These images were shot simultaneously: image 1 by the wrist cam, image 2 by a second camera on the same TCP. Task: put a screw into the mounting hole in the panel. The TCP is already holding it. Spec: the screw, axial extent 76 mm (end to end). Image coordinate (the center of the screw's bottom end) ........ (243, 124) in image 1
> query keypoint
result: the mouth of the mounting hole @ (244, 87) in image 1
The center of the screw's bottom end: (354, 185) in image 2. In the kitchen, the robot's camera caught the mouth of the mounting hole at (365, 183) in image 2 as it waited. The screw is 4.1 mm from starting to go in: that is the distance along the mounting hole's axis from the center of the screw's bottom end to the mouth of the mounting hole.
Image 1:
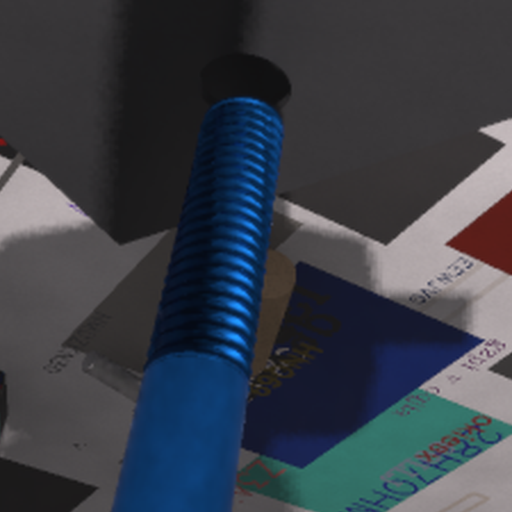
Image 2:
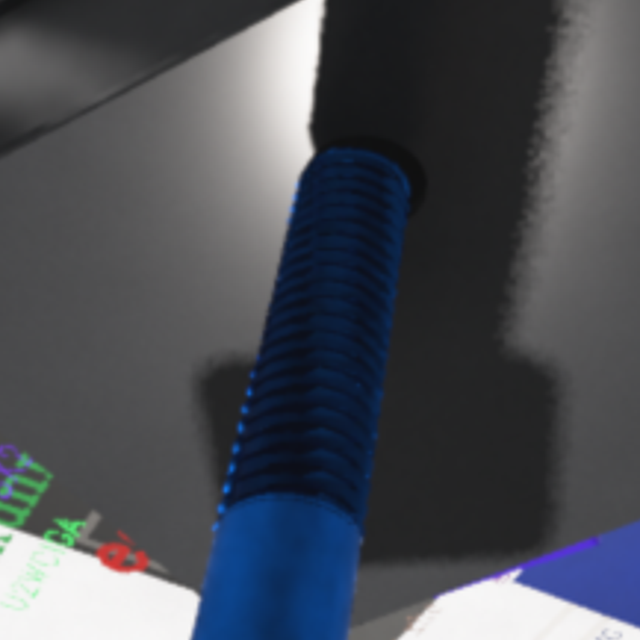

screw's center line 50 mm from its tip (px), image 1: (178, 479)
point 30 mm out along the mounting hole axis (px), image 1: (209, 267)
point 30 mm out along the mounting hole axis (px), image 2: (324, 407)
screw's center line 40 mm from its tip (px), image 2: (288, 541)
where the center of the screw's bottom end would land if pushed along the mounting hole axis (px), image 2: (359, 160)
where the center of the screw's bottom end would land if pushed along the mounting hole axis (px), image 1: (247, 103)
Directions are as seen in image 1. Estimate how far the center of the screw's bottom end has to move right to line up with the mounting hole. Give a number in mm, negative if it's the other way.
-0.9
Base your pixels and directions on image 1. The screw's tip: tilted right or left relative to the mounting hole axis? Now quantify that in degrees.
0°
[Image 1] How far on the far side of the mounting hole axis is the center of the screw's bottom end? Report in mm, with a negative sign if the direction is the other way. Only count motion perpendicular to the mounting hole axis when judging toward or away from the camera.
3.2
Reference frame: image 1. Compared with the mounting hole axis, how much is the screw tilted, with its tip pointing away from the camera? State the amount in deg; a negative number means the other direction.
3
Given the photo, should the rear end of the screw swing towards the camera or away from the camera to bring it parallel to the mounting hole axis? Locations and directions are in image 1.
away
